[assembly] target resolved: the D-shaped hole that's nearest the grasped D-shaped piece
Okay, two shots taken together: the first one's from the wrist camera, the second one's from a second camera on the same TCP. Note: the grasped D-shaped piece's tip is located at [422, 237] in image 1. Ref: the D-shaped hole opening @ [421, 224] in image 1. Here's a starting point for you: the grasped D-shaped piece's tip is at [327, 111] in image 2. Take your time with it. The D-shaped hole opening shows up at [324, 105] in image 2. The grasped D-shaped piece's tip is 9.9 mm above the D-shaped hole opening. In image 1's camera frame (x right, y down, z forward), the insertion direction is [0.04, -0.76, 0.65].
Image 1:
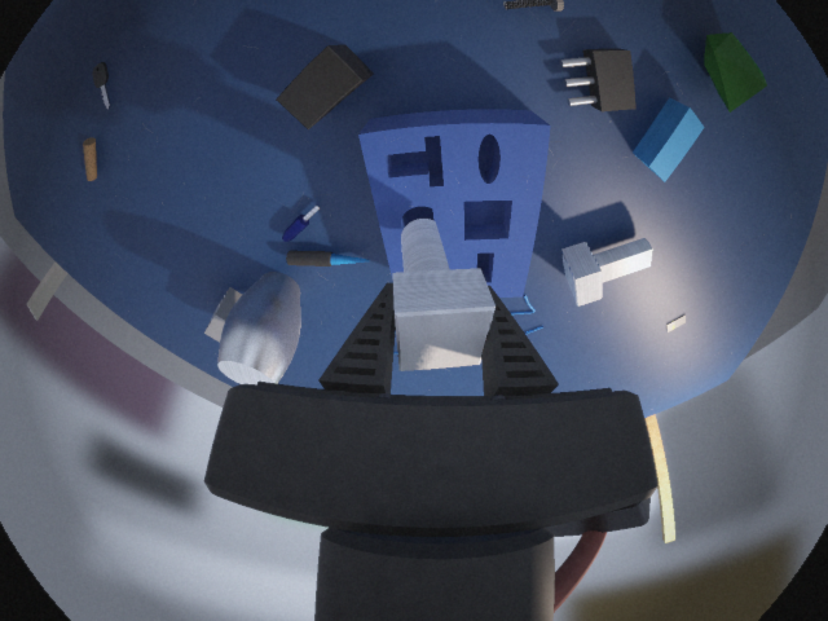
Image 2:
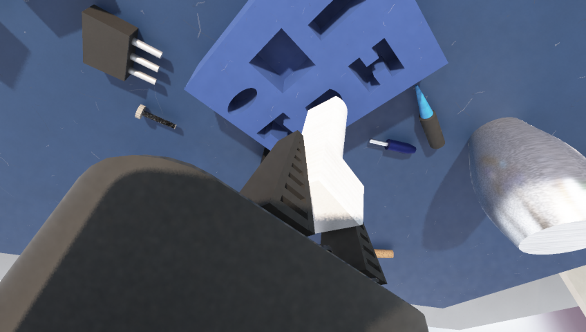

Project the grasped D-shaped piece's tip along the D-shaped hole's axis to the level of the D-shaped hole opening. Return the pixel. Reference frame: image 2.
[326, 102]
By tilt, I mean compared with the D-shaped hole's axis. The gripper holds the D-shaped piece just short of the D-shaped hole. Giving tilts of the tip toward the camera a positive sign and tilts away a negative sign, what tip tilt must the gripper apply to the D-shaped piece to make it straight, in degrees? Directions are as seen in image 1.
+6°
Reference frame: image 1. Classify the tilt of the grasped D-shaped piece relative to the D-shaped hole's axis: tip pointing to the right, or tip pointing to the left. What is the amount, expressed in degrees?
7 deg left
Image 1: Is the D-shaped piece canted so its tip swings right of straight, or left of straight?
Left
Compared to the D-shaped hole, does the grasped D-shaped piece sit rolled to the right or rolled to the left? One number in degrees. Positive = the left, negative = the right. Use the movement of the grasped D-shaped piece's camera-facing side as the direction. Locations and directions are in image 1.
-6
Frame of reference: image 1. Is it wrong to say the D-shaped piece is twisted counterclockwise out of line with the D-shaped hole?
Yes
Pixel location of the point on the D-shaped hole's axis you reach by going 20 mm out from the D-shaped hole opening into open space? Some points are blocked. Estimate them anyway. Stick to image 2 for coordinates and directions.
[325, 124]
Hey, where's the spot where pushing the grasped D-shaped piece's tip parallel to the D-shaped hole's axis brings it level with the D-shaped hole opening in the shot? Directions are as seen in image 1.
[422, 227]
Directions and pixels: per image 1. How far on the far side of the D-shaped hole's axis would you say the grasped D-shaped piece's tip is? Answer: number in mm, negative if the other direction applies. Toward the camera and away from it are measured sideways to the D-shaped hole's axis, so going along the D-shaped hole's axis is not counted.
2.5
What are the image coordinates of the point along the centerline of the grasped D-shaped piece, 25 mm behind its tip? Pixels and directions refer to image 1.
[427, 263]
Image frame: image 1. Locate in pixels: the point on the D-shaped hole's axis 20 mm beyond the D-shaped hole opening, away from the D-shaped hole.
[421, 245]
